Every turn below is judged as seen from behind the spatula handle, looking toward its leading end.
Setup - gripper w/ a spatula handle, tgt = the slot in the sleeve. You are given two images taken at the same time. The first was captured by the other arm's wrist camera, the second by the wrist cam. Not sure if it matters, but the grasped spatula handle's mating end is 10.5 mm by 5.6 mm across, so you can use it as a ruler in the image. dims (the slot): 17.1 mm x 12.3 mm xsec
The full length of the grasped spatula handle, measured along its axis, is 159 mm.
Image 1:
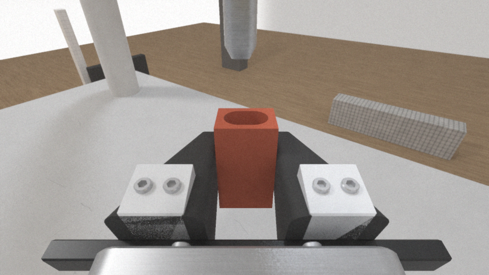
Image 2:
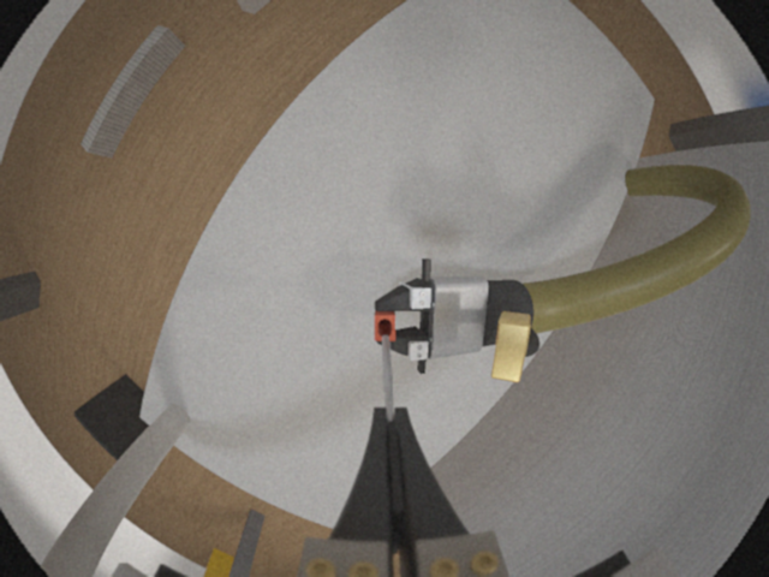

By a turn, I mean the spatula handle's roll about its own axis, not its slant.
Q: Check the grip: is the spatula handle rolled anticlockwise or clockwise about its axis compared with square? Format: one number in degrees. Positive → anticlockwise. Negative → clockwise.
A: 0
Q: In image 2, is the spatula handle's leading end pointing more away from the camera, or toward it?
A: away
